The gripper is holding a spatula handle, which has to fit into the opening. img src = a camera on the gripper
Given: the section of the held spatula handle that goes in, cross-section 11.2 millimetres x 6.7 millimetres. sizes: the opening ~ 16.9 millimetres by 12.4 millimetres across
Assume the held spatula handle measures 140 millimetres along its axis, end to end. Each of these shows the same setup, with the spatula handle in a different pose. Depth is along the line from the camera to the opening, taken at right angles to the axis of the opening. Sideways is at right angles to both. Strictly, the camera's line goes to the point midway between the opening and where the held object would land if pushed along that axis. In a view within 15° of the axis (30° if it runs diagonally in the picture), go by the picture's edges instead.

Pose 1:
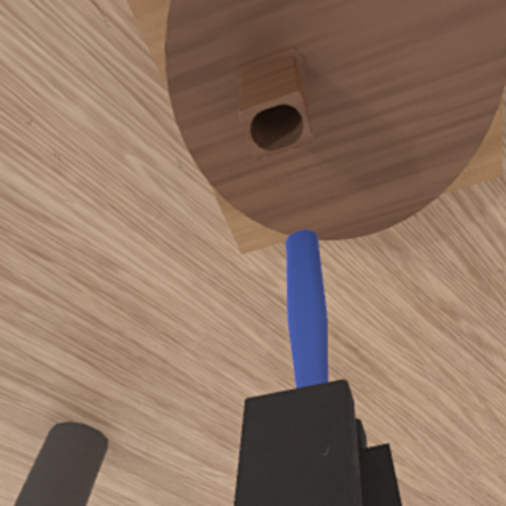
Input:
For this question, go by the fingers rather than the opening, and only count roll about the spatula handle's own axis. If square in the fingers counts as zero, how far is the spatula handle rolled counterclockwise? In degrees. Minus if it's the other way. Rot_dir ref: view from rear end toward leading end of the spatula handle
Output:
-2

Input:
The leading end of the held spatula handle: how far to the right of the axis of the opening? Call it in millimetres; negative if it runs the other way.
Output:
+4.9

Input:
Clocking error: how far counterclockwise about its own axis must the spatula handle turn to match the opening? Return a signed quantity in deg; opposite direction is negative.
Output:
+2

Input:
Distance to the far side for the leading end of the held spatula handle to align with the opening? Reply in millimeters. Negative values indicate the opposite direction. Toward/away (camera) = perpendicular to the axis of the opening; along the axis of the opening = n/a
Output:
-31.8

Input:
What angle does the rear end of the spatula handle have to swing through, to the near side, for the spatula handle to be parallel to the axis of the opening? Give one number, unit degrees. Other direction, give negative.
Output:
-5

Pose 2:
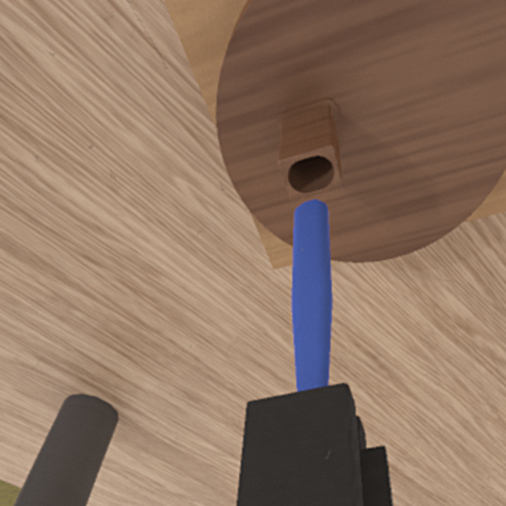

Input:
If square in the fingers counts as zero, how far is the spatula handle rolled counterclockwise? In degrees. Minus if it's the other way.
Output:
0

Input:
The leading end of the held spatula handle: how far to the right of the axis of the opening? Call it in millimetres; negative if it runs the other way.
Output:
0.0

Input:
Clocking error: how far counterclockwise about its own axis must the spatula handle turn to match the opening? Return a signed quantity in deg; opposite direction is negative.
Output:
0

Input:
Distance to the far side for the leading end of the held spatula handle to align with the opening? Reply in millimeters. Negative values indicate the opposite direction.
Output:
0.0

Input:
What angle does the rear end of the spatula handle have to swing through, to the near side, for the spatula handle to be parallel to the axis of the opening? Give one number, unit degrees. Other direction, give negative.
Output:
0

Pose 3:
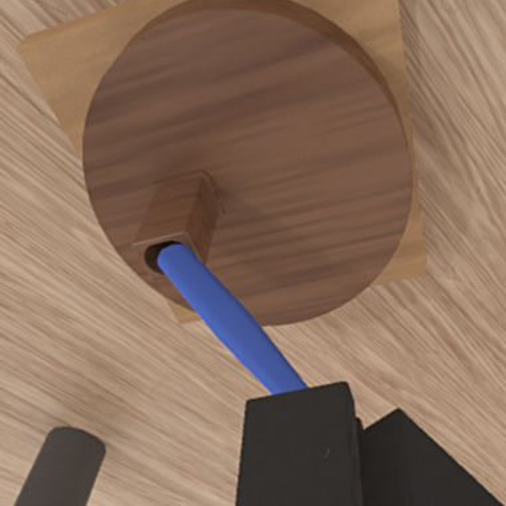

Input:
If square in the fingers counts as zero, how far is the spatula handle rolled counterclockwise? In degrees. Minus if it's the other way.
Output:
-5

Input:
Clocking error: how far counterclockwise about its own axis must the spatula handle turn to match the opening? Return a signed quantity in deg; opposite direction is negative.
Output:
+4

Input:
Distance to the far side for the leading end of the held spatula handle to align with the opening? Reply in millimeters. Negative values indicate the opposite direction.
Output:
+3.9

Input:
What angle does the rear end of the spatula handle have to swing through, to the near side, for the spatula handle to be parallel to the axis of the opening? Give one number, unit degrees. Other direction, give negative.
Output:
-22

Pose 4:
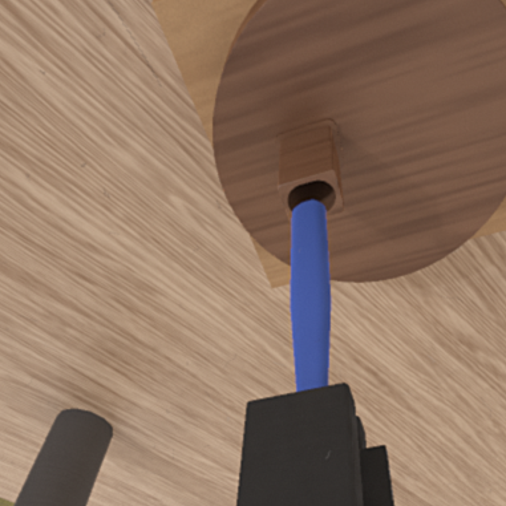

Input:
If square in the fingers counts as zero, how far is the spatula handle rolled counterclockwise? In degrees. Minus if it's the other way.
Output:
0

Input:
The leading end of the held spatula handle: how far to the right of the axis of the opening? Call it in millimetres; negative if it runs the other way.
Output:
-1.0

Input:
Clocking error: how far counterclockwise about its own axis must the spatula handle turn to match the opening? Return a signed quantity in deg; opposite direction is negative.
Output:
0

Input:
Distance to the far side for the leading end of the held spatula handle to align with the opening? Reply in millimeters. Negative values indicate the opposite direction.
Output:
+2.2

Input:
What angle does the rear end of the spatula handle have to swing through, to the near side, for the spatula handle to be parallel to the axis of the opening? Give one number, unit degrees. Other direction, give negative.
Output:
0

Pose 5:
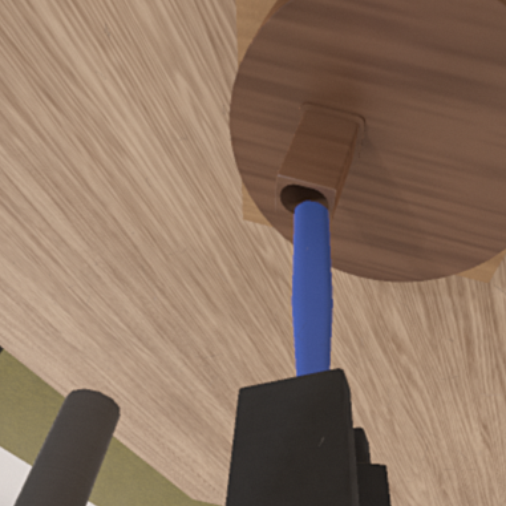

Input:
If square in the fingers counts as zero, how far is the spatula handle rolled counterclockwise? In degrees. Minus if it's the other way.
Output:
-25

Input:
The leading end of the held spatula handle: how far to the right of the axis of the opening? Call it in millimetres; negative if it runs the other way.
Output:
+3.0

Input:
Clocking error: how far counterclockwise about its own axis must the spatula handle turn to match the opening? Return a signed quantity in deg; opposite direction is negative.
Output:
+2

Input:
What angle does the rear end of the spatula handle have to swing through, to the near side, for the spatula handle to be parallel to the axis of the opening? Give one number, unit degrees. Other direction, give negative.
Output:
-15

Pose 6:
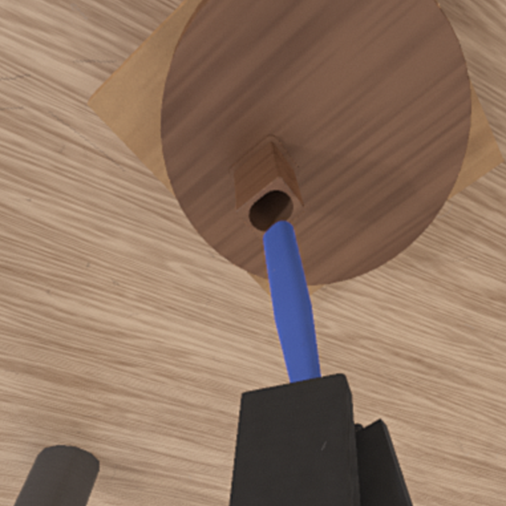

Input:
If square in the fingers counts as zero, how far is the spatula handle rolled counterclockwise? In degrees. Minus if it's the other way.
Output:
+19

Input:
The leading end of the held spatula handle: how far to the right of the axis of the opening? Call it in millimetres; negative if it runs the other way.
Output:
+1.1

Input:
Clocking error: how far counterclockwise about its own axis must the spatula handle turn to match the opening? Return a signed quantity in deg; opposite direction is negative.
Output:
0

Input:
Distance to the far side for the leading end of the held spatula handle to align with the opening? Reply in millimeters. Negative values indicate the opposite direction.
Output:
-1.4

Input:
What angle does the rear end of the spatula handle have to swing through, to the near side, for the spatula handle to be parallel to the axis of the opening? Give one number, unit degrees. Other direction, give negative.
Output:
0

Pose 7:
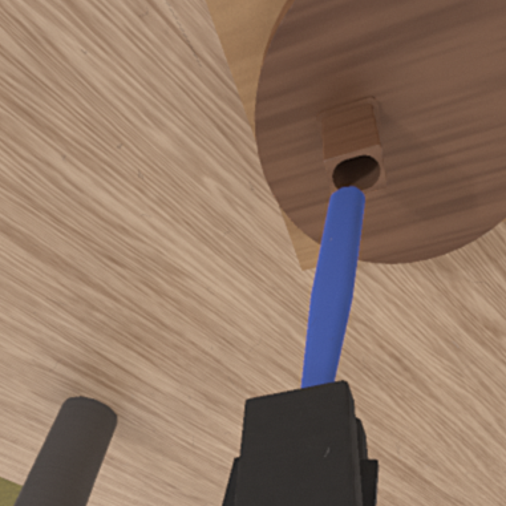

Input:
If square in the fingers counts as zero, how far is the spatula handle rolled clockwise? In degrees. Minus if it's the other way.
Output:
+5

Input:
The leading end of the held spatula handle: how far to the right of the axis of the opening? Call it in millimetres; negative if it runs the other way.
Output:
-3.2

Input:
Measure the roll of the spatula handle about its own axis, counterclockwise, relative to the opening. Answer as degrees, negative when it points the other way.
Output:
-5

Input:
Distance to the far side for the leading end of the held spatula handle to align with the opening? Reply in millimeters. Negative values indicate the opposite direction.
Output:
+3.7

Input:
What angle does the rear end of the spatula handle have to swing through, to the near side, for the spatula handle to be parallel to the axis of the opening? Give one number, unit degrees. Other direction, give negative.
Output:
+2
